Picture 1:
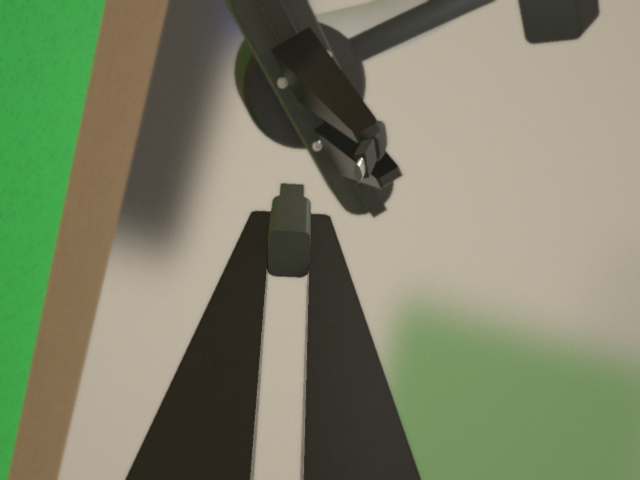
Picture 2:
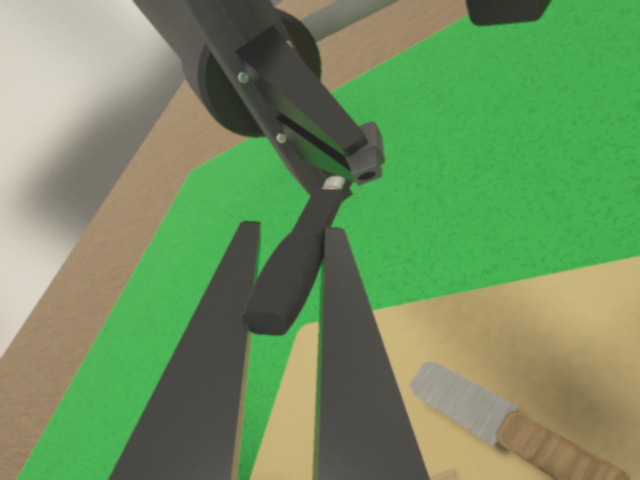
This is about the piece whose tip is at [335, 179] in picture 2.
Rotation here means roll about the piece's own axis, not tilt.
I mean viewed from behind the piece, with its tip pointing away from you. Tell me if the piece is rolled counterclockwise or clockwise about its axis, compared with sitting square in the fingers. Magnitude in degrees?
14 deg counterclockwise

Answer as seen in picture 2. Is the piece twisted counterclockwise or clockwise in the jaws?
counterclockwise

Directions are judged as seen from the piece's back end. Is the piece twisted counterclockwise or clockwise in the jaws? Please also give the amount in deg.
14 deg counterclockwise
